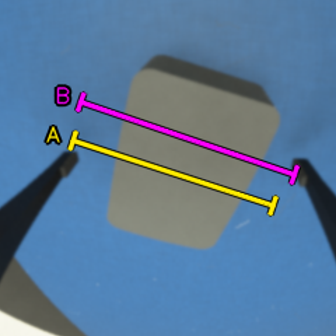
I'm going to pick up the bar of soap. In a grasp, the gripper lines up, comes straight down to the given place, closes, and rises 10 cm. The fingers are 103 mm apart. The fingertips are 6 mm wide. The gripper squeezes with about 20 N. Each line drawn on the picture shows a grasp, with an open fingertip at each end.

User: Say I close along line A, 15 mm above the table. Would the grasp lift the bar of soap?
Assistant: Yes.
